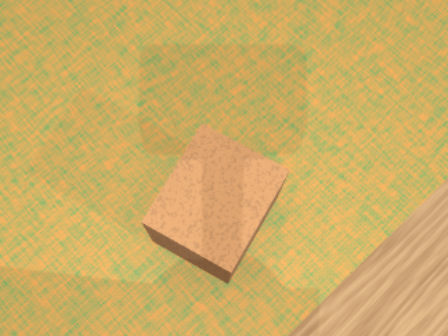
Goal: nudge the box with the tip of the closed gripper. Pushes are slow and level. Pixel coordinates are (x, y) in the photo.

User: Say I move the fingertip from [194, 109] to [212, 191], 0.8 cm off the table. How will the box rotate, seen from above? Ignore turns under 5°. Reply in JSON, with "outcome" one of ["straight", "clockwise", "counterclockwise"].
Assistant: {"outcome": "straight"}
